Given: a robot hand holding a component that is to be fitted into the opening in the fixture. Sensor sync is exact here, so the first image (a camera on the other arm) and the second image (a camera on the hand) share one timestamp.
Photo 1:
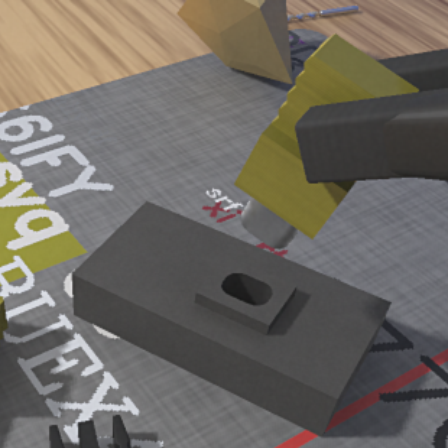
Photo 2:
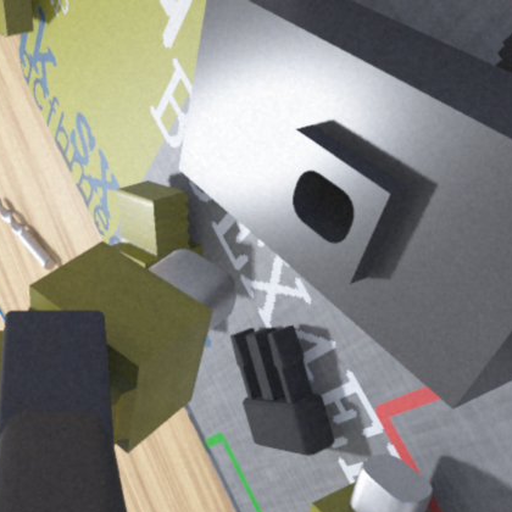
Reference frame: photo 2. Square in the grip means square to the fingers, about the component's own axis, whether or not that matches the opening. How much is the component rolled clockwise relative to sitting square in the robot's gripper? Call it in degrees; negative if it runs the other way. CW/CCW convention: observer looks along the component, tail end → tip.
0
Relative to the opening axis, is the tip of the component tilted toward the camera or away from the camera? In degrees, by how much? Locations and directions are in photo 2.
away, 11 degrees
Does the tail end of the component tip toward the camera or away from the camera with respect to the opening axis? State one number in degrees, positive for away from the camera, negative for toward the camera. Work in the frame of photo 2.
-11
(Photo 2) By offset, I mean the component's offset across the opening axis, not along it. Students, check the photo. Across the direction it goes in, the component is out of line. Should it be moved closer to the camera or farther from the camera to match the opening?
Closer
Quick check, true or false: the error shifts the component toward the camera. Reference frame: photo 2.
False
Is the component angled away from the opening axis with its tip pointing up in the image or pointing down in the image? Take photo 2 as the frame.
up
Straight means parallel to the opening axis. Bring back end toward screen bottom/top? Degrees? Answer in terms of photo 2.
Toward screen top, 13°
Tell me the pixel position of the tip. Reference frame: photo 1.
(266,227)
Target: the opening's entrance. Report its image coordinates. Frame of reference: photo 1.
(247,288)
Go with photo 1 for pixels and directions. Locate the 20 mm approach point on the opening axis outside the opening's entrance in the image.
(257,239)
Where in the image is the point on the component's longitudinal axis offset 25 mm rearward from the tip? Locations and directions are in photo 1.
(309,161)
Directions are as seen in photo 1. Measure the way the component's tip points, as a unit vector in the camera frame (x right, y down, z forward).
[-0.27, 0.48, 0.83]
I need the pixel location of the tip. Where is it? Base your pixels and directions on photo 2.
(203,282)
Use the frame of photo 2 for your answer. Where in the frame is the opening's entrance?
(321,206)
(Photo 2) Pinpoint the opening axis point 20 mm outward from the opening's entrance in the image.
(239,233)
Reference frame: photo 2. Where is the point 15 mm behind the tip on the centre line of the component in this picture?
(149,320)
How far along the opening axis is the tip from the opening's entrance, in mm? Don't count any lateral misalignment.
29 mm
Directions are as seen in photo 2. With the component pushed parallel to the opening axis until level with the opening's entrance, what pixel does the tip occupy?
(325,239)
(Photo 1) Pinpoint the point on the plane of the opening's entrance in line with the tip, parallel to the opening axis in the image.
(249,304)
